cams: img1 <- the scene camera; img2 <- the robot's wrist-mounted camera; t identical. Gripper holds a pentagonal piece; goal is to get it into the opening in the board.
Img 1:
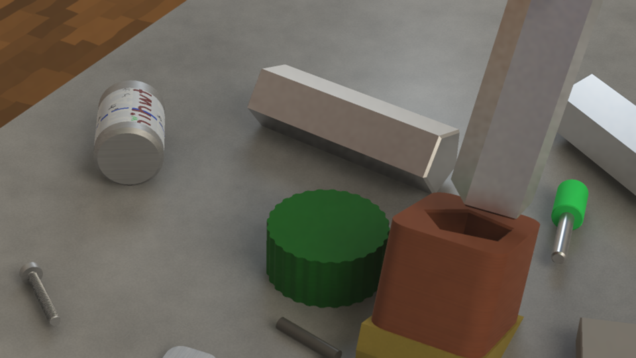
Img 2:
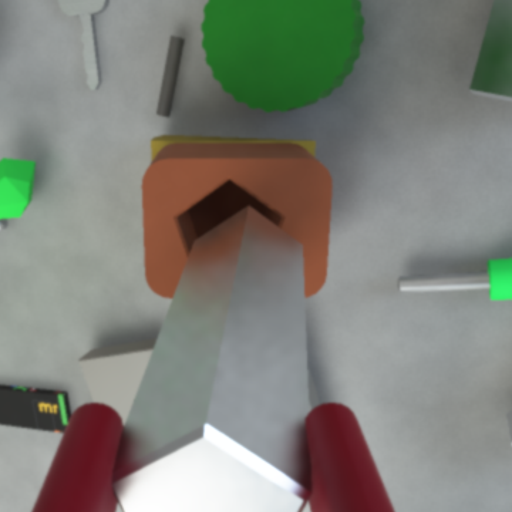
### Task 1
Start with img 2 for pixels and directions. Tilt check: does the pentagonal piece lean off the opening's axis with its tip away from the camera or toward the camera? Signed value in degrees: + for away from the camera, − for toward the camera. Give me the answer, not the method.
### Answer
-6

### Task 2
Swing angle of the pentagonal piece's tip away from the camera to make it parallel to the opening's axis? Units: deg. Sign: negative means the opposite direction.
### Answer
6

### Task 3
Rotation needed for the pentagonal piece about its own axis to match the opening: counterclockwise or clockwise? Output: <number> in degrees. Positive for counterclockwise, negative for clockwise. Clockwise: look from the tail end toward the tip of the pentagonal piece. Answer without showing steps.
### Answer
0

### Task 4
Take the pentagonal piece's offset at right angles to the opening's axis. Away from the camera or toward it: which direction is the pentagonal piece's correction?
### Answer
Toward the camera.

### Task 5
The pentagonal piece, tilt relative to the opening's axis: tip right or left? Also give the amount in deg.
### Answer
right, 8°

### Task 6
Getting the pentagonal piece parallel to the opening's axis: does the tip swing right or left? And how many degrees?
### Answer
left, 8°

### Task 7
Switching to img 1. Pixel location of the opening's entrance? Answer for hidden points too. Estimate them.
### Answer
(469, 223)

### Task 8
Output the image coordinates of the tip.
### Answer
(490, 198)

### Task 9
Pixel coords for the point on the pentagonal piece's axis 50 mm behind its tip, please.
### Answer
(528, 86)

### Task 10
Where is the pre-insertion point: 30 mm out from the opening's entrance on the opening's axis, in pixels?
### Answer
(485, 152)

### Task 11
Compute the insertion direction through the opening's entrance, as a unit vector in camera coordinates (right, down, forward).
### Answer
[-0.18, 0.94, 0.28]

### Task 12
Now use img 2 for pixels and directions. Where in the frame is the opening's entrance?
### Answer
(229, 234)

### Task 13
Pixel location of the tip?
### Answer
(248, 257)

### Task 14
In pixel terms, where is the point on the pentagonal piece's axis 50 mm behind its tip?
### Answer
(234, 338)

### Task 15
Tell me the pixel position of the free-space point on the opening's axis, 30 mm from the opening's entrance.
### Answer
(231, 261)

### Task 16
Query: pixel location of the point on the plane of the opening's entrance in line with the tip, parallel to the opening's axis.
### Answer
(246, 248)

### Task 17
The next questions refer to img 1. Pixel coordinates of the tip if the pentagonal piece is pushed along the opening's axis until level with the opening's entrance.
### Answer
(484, 223)
